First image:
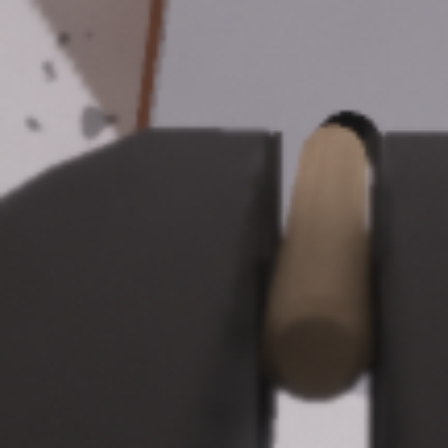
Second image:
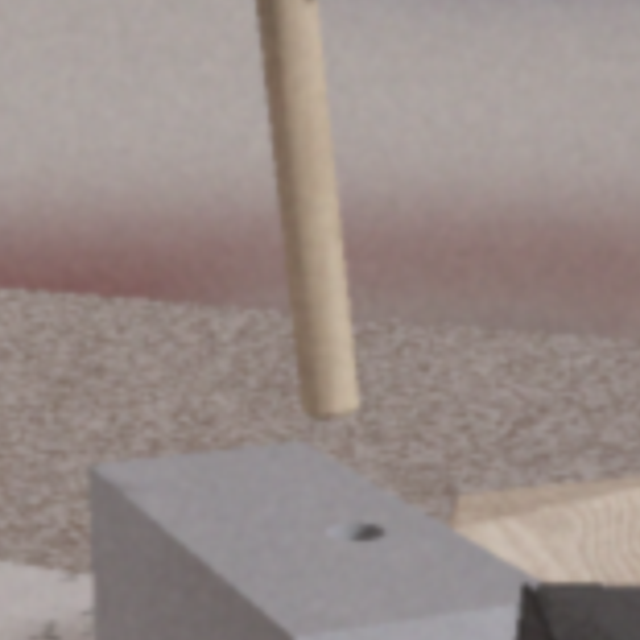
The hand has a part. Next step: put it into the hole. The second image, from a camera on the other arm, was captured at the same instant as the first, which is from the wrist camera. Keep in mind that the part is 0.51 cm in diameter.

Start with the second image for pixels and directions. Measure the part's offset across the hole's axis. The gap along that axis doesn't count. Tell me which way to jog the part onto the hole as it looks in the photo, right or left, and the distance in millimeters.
Right, 2.5 millimeters
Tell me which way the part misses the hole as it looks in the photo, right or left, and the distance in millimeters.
Left, 2.5 millimeters
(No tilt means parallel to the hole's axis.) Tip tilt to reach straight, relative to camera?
3° away from the camera.
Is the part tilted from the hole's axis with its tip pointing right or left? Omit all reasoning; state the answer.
Right
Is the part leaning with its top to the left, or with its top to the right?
Top to the left
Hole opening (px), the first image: [347, 143]
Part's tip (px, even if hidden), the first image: [333, 156]
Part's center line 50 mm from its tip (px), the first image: [321, 291]
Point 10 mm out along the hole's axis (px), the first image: [357, 174]
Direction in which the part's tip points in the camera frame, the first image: [0.01, -0.18, 0.98]
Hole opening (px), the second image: [356, 531]
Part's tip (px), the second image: [331, 415]
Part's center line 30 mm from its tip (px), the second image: [293, 65]
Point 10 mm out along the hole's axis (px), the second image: [359, 425]
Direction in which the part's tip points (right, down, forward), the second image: [0.14, 0.94, 0.32]
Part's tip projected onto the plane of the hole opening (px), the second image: [328, 530]
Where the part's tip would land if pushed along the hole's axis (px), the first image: [324, 124]
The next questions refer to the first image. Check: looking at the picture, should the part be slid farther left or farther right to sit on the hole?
Farther right
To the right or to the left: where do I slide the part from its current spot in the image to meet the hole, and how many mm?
To the right, 1.9 mm
